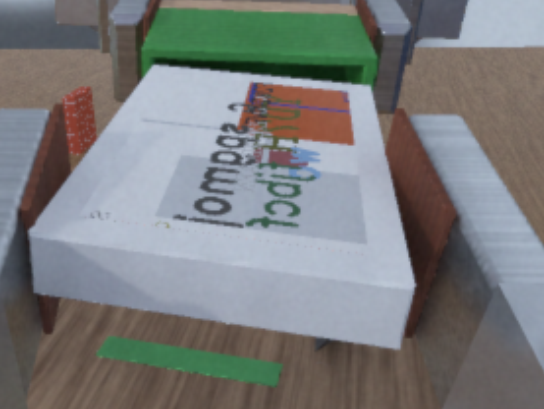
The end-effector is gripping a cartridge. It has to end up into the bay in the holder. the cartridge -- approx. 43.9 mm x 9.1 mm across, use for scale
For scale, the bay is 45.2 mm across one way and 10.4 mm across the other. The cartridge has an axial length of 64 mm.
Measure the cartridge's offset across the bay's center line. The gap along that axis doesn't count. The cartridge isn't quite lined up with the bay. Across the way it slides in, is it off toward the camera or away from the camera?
toward

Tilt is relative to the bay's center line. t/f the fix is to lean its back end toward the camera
false

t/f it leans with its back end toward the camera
true

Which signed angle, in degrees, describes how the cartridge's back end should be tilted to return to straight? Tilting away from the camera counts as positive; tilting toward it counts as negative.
+6°

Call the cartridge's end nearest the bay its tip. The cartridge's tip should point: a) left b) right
a
